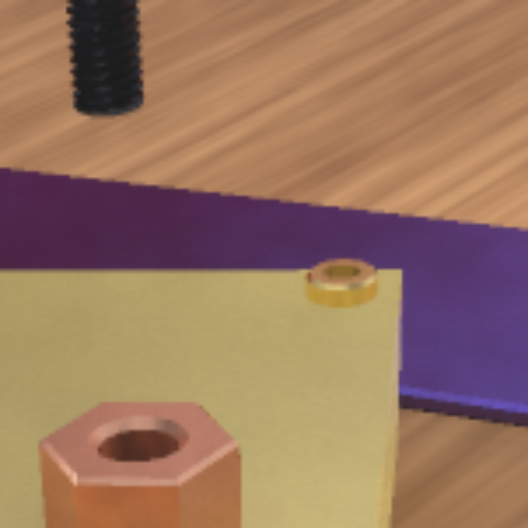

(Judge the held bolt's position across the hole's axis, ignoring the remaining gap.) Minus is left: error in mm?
-1 mm
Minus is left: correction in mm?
1 mm
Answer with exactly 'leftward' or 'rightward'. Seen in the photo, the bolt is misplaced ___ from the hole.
leftward
